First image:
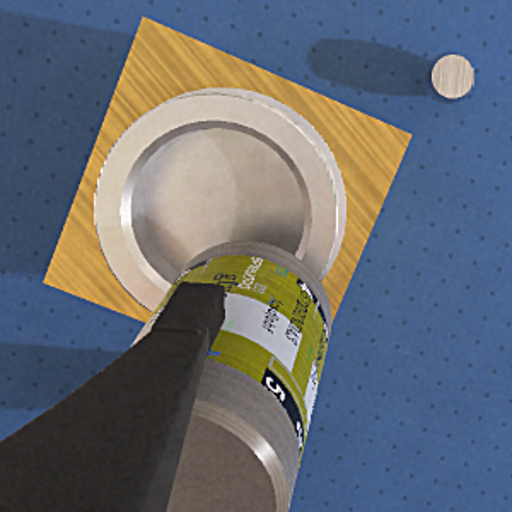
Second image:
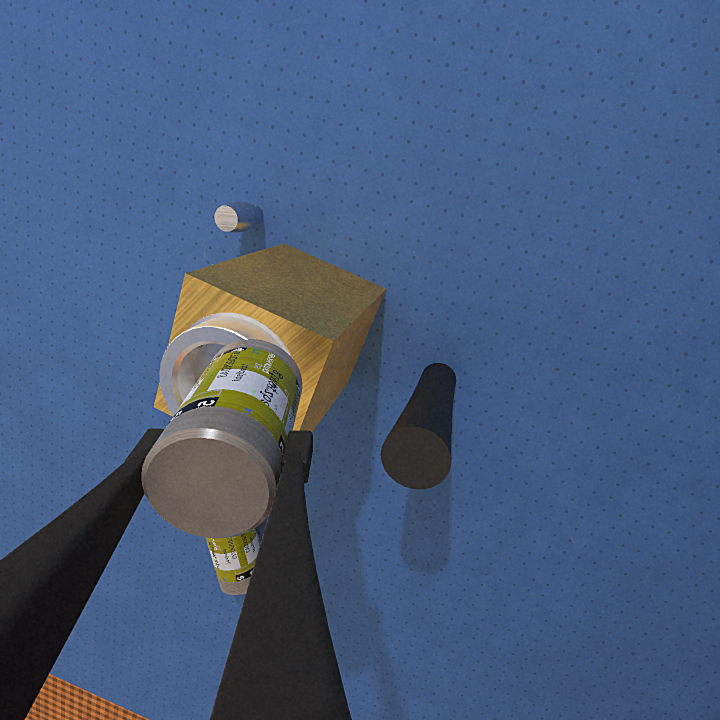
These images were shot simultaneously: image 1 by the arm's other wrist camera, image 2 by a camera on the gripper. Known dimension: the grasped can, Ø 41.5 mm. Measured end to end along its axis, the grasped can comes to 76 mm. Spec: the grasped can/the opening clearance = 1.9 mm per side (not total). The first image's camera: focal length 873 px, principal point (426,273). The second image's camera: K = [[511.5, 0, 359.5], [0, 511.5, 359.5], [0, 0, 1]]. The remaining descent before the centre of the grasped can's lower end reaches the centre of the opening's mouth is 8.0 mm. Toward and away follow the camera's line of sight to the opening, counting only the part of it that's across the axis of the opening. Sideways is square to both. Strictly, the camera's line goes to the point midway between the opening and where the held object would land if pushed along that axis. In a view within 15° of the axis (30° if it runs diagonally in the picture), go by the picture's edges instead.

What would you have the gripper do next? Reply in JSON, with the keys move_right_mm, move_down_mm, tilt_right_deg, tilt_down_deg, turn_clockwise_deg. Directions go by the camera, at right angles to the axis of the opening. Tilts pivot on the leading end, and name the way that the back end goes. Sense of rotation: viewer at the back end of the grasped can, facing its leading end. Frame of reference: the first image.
{"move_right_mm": -9.3, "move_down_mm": -24.2, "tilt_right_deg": 5, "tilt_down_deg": -13, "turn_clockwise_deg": 0}

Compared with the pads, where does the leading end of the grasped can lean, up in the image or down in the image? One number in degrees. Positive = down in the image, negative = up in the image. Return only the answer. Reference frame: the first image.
0
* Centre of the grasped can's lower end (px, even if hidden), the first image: (252,312)
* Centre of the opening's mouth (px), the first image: (217,216)
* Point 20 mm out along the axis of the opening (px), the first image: (203,225)
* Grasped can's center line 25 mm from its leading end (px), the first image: (231,360)
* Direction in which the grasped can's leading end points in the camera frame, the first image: [0.01, -0.40, 0.92]
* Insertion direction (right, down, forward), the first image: [-0.07, -0.18, 0.98]
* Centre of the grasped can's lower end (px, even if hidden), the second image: (255,381)
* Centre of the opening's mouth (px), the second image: (218,390)
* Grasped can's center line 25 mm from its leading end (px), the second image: (243,408)
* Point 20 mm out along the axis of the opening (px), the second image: (195,408)
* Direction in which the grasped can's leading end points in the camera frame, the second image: [0.01, -0.40, 0.92]
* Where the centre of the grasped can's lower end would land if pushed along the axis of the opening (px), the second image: (263,374)
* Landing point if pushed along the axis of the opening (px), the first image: (256,305)

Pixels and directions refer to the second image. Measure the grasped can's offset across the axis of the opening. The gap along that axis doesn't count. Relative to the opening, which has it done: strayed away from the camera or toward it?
toward

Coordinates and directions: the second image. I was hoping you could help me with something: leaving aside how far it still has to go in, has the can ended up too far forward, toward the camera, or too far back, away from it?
forward
